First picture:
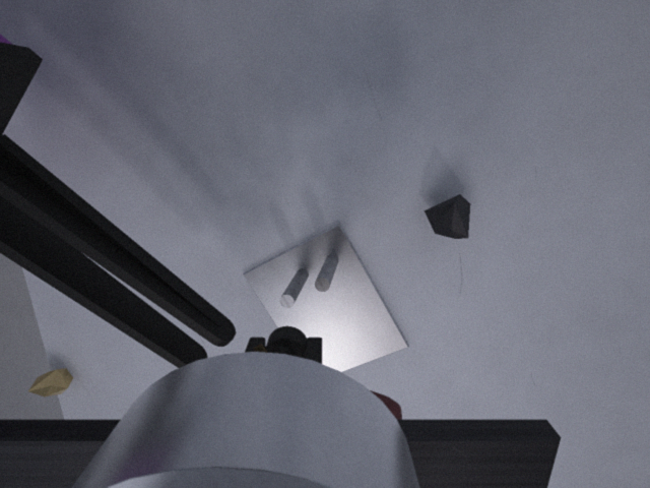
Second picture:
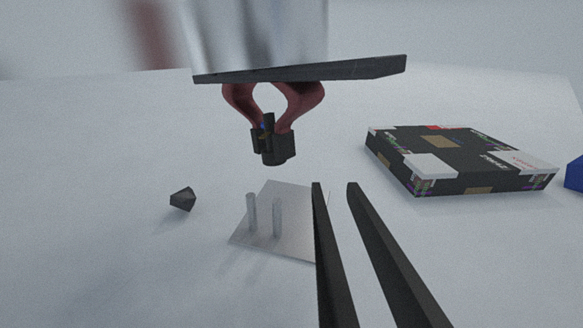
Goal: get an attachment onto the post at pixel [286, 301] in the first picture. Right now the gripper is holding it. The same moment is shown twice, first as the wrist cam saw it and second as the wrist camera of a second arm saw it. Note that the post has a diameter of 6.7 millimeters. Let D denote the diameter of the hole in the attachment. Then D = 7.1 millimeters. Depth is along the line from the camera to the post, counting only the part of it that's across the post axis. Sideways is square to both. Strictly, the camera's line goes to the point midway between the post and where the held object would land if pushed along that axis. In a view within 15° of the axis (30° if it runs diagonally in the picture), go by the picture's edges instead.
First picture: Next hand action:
Swing the attachment's rear end 8.3 deg left and 4.3 deg to the far side, pivoting on its leading end. Move the attachment 0.0082 m left and 0.0010 m to the near side. Then push it straight on.
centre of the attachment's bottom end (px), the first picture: (287, 343)
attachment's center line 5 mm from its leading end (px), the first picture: (286, 351)
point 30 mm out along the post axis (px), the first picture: (264, 339)
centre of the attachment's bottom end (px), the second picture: (274, 161)
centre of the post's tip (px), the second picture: (277, 200)
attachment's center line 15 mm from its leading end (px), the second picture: (271, 138)
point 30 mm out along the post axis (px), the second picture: (276, 160)
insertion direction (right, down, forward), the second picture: [-0.03, 0.86, 0.51]
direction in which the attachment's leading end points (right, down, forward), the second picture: [0.09, 0.91, 0.41]
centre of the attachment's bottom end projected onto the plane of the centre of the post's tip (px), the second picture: (275, 192)
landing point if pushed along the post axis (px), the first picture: (302, 311)

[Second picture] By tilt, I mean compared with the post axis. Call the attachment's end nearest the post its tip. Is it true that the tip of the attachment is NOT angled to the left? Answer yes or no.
yes

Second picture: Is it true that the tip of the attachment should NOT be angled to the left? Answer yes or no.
no

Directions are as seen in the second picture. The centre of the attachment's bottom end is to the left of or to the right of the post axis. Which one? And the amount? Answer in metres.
left, 0.0011 m
